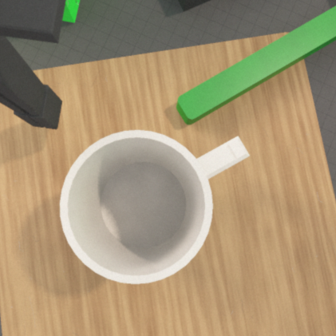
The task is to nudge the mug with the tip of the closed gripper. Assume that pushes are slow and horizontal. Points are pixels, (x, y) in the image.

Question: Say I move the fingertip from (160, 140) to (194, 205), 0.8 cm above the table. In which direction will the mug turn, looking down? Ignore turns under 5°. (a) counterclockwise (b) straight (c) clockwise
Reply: c

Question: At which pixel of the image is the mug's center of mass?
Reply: (150, 199)

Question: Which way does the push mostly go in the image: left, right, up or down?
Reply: down
